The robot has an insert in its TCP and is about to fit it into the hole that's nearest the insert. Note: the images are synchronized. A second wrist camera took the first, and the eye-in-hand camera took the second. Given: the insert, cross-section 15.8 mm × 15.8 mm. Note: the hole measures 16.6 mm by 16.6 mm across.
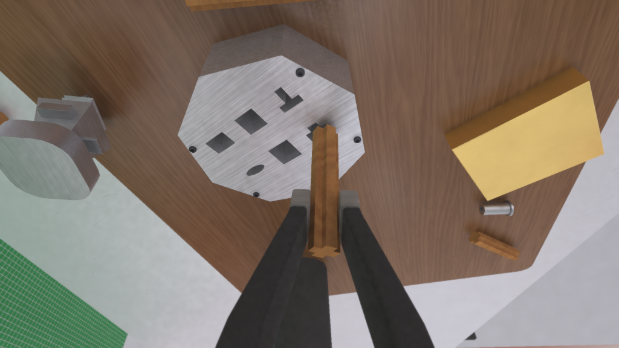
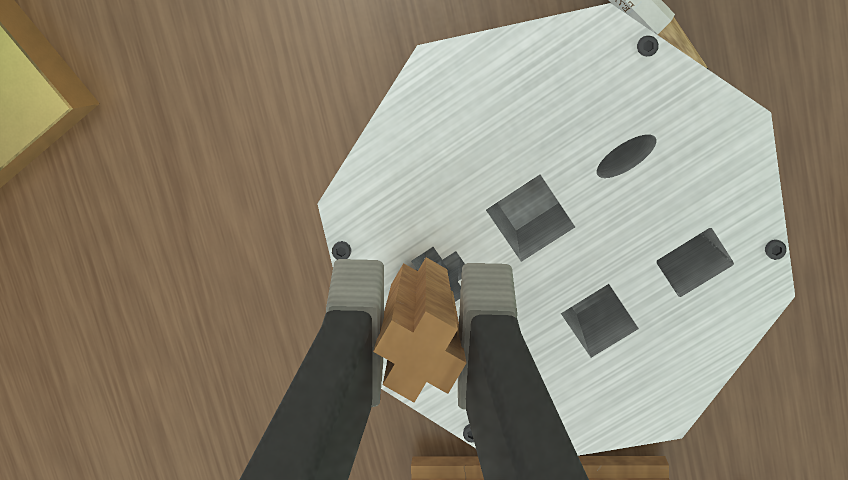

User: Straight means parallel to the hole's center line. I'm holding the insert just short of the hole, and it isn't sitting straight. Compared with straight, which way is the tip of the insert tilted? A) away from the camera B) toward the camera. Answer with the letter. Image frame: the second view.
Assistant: A
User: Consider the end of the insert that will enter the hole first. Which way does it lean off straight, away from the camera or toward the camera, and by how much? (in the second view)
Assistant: Away from the camera, 8°
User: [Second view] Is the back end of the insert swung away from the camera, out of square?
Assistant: No
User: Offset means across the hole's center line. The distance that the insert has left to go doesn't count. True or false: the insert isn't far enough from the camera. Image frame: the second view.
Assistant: False
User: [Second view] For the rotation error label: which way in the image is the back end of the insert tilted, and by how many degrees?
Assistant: Right, 2°
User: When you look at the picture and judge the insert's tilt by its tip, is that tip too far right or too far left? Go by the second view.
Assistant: The tip is too far left.
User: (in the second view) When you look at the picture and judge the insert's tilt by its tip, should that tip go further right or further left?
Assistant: The tip should go further right.
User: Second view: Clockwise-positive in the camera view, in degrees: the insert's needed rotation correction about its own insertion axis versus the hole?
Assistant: 26°
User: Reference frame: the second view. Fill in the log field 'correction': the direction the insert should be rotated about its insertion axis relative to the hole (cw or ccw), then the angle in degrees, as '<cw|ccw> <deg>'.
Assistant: cw 26
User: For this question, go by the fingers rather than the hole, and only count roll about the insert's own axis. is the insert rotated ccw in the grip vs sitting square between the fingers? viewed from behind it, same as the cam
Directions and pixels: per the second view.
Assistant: no
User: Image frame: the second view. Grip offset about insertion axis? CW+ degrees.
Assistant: +28°
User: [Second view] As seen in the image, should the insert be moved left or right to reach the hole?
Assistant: Right
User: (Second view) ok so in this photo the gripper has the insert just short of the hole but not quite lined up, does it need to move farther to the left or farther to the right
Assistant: farther to the right
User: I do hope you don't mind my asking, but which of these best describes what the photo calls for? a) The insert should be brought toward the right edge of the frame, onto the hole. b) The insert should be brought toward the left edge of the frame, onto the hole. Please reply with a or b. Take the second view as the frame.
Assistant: a
